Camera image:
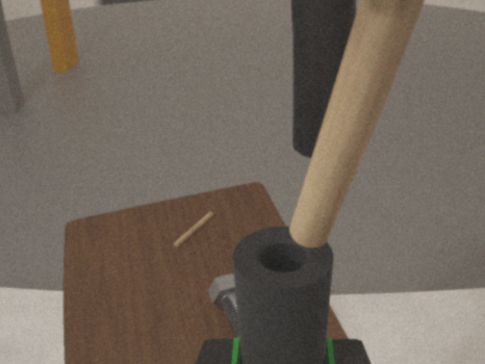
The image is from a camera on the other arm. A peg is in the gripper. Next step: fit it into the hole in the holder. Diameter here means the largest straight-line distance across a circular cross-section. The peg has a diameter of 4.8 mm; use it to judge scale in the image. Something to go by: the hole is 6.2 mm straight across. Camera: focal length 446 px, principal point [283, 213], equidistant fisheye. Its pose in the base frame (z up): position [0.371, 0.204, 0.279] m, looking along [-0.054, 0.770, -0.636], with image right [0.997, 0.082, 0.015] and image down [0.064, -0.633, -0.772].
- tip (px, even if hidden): [307, 235]
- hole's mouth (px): [283, 254]
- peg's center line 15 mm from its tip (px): [342, 142]
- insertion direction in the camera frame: [0.00, 0.84, 0.54]
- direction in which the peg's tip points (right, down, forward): [-0.19, 0.65, 0.74]
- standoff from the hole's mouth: 4 mm
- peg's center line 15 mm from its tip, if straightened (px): [311, 119]
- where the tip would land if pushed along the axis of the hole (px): [307, 258]

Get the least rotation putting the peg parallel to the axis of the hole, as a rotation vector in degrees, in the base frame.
[-15, -12, 1]

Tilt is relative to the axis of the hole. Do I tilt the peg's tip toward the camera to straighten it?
Yes.

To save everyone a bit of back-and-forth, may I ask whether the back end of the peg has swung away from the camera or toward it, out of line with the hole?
Toward

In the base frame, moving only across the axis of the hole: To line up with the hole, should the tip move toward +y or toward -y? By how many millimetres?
0 mm

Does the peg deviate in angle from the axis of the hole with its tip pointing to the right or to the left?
left

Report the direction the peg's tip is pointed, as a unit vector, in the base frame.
[-0.18, 0.14, -0.97]

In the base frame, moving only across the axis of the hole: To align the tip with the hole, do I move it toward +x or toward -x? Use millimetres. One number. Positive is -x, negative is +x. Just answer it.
3
